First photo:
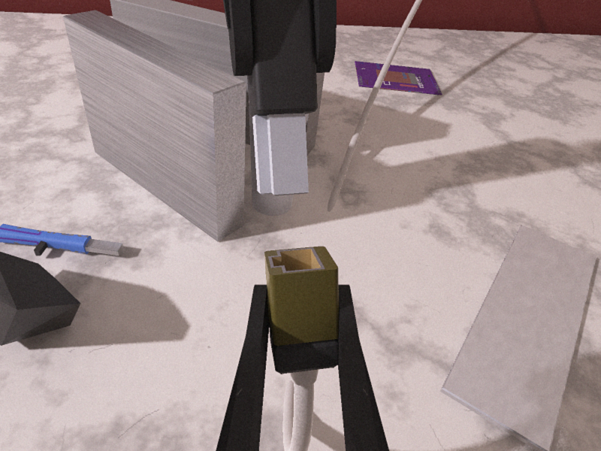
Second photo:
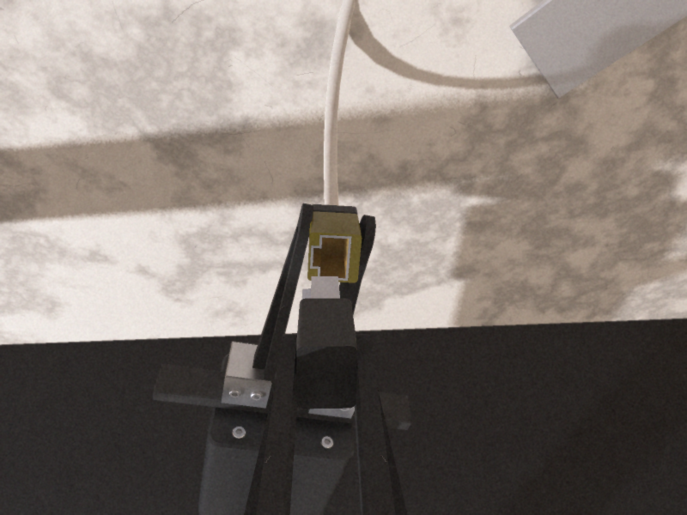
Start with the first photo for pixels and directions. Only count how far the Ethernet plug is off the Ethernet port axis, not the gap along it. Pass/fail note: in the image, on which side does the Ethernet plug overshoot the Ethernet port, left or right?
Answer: Left
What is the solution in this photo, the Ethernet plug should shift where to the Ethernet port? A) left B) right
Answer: B
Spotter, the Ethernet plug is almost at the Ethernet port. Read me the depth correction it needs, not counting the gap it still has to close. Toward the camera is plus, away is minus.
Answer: -3.6 mm
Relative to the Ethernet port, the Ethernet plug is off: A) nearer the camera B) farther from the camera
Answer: A
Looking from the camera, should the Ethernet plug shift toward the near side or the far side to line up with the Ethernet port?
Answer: Far side
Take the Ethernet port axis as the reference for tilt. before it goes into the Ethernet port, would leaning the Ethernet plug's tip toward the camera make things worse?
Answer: yes
